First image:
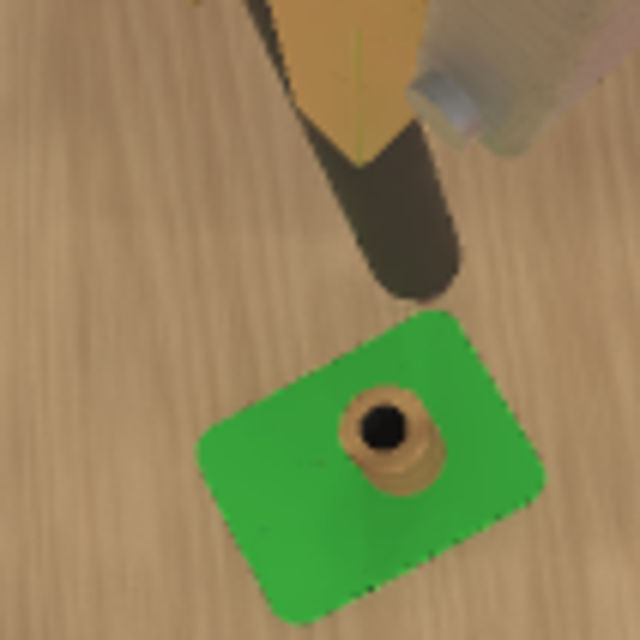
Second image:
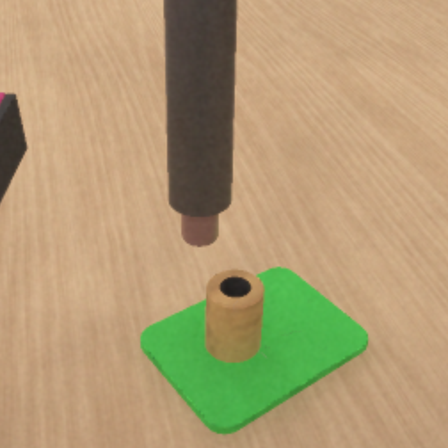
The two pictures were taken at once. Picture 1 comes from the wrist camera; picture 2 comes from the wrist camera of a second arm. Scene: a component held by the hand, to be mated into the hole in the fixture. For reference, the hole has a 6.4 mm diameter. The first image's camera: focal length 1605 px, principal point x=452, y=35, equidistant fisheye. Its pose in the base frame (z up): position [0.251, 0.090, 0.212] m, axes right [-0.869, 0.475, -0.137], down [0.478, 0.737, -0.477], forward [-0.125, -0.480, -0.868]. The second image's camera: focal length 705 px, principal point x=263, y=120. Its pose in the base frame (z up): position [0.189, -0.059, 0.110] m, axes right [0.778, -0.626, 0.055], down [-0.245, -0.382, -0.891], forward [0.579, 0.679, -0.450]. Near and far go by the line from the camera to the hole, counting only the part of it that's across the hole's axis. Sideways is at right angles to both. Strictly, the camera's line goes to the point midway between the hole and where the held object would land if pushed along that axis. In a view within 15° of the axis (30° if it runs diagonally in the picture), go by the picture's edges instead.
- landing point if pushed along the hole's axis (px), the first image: x=451, y=337
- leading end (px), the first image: x=425, y=280
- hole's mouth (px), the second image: x=235, y=287
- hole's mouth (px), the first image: x=383, y=428
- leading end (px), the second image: x=200, y=235
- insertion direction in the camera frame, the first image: [0.14, 0.48, 0.87]
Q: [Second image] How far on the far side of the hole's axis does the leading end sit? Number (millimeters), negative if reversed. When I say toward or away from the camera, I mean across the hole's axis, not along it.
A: -13.1
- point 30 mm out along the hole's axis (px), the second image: x=241, y=157
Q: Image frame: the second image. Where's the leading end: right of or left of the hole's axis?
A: left
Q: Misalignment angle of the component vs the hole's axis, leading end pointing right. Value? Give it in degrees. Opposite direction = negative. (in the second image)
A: 1
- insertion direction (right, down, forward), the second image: [-0.06, 0.89, 0.45]
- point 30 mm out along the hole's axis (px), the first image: x=335, y=360
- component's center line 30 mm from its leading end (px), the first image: x=383, y=175
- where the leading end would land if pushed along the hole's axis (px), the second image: x=198, y=333
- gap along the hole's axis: 21.9 mm
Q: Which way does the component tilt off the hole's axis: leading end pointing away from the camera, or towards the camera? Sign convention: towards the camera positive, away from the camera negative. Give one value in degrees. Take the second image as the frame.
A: -1
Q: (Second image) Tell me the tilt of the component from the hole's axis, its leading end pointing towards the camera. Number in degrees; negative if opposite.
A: -1
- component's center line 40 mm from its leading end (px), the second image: x=200, y=9
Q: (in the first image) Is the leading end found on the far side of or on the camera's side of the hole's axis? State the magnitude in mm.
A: far side, 6.4 mm
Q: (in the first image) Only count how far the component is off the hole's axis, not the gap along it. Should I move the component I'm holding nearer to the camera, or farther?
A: I should move it nearer.
